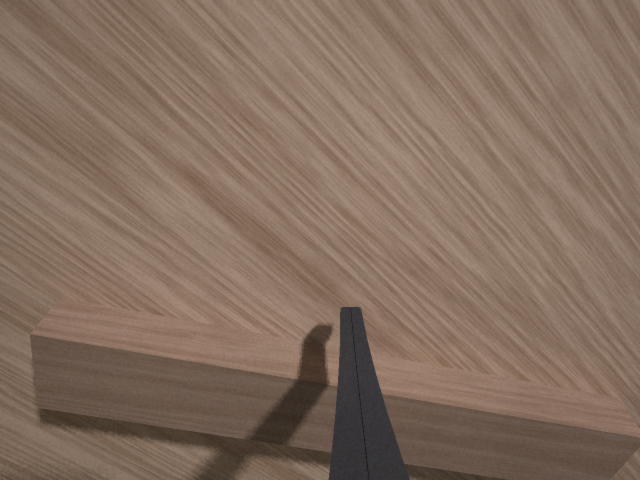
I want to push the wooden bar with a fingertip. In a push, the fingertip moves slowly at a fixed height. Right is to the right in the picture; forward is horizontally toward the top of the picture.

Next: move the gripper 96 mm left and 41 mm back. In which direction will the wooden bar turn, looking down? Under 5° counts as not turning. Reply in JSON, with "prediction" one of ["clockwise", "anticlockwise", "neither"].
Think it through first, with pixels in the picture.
The push goes from (350, 310) to (123, 385).
In the picture, it goes mostly left.
The center of mass is at (348, 402).
The push's line passes above the center of mass.
Pushing left, above the center of mass, turns it counterclockwise.
Answer: {"prediction": "anticlockwise"}
